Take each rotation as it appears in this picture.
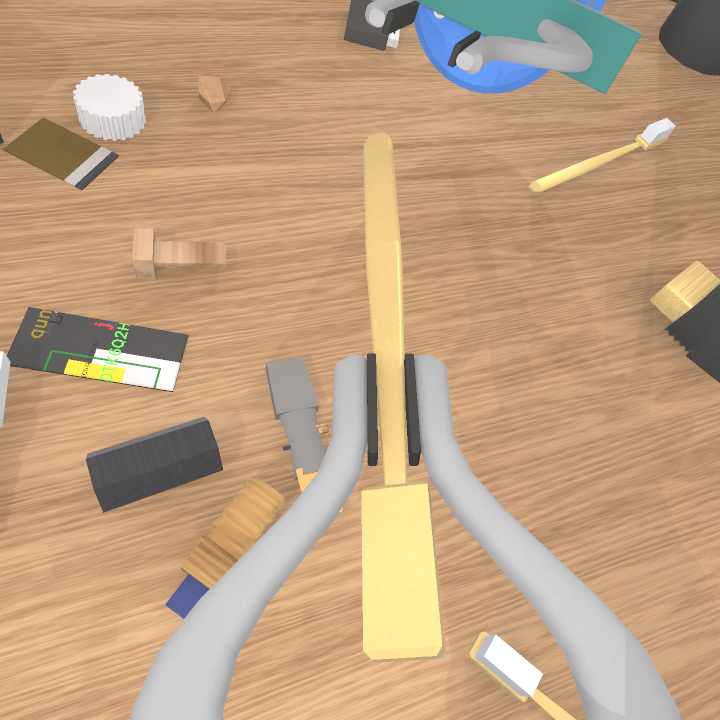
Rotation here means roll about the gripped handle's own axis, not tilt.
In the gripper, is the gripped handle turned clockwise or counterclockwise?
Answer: counterclockwise
